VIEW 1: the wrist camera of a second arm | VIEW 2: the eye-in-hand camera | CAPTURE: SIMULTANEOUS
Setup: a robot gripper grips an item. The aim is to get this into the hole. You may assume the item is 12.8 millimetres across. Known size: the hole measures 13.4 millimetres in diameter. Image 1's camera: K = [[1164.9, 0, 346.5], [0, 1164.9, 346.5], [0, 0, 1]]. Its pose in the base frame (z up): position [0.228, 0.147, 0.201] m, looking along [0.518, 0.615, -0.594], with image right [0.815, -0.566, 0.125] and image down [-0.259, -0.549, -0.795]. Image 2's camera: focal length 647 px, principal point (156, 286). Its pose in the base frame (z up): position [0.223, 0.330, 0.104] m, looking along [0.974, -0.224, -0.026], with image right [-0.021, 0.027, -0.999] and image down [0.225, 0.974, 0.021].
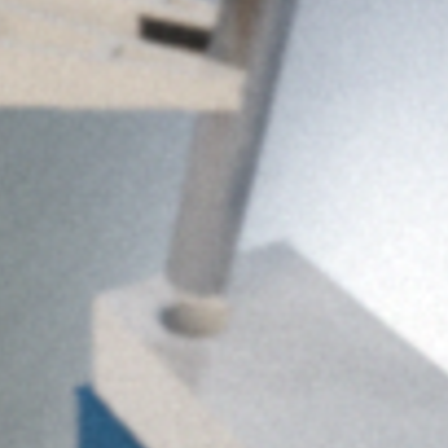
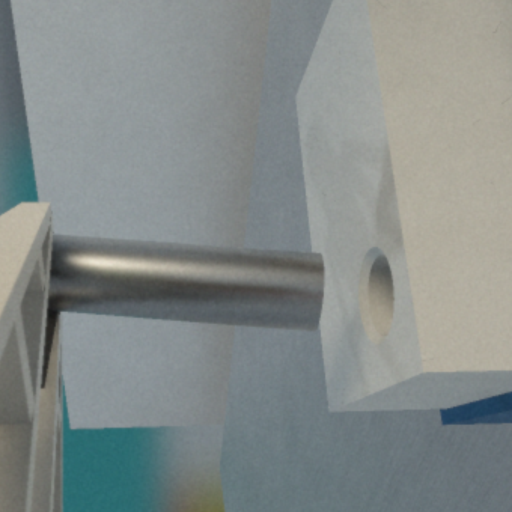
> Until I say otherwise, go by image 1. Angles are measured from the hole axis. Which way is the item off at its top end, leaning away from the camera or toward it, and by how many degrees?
Toward the camera, 3°
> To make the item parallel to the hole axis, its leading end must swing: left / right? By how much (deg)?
Right, 7 deg
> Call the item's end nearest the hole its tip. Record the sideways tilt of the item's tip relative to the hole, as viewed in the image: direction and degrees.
Left, 7°
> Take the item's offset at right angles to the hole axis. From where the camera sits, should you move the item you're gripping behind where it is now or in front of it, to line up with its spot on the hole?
Behind
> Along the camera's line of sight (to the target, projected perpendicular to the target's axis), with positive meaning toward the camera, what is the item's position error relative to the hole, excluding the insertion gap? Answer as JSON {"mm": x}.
{"mm": 1}
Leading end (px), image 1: (196, 276)
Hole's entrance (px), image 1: (194, 314)
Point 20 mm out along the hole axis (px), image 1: (199, 228)
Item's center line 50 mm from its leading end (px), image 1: (249, 41)
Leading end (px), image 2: (316, 292)
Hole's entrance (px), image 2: (375, 295)
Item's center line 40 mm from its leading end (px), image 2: (73, 274)
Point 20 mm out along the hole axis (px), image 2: (252, 298)
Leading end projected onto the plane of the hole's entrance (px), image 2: (375, 291)
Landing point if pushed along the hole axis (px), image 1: (194, 317)
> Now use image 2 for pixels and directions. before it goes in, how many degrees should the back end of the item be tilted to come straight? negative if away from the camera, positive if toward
+6°
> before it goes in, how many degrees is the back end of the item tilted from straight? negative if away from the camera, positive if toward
-6°
